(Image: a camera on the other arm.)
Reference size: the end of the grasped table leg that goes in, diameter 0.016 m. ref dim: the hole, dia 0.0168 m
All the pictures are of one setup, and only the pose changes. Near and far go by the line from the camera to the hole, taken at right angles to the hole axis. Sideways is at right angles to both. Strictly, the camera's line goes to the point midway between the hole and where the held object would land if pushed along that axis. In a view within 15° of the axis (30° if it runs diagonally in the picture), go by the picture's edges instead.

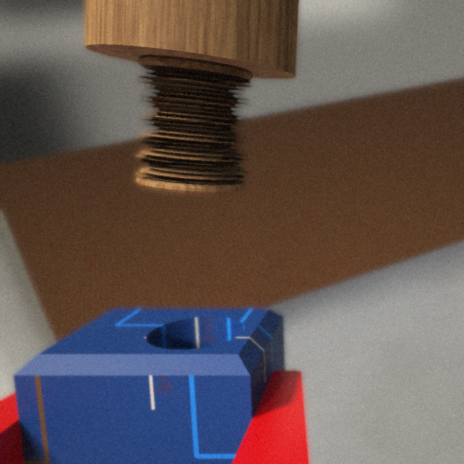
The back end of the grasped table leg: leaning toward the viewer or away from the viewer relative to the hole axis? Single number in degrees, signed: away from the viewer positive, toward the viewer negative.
-4
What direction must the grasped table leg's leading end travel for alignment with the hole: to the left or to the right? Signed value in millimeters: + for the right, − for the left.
-1

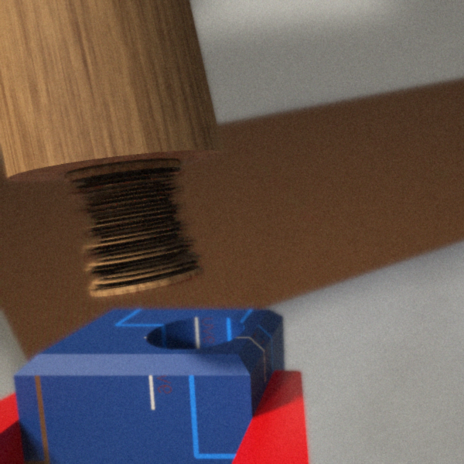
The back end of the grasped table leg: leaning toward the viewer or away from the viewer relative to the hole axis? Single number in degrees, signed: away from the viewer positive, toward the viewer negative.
6
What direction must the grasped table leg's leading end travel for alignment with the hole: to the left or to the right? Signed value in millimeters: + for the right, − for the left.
6

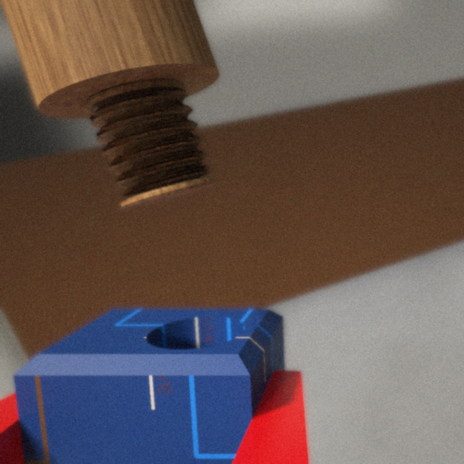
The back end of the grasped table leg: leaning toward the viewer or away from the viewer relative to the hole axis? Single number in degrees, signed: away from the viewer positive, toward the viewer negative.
7
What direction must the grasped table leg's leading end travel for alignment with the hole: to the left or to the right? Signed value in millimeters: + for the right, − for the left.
3

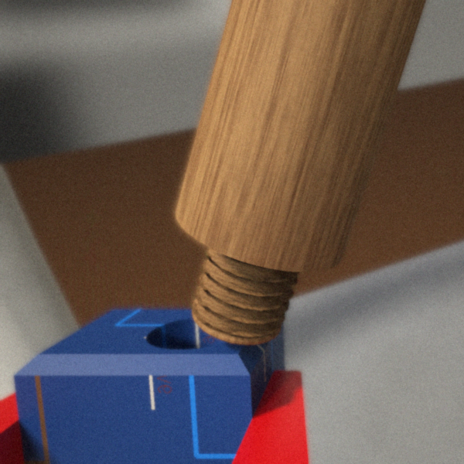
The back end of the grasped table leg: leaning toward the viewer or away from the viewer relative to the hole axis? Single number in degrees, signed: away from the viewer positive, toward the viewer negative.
-15
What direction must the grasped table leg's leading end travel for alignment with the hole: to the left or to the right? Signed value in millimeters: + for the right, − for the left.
-7

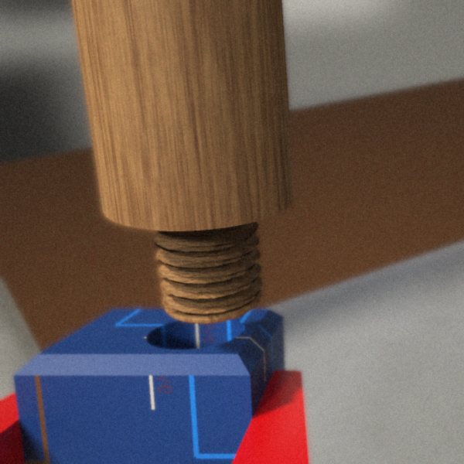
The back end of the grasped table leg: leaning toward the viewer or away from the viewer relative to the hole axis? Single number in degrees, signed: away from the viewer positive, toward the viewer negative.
-11
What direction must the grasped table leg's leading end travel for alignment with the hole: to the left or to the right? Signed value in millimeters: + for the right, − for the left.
-3

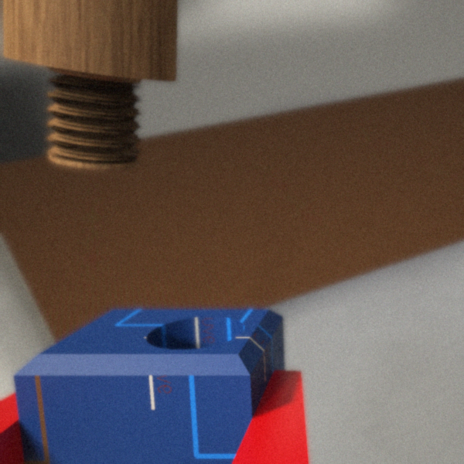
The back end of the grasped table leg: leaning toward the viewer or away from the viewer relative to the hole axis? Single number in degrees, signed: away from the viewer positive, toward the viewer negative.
-10
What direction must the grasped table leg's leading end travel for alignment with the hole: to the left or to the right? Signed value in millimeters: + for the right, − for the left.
15

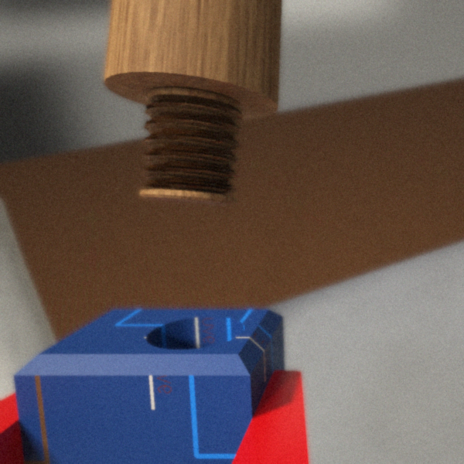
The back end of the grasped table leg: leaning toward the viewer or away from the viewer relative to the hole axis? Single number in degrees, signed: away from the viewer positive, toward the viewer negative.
8
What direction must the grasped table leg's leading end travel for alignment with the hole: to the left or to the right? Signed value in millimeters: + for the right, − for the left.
0

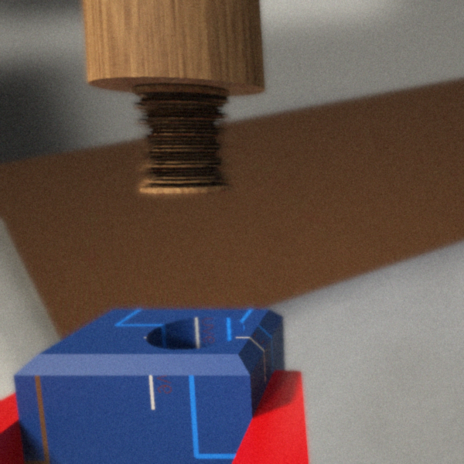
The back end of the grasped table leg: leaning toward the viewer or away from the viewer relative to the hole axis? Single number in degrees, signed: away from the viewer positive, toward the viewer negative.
0
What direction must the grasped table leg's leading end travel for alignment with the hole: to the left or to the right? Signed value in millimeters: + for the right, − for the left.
0
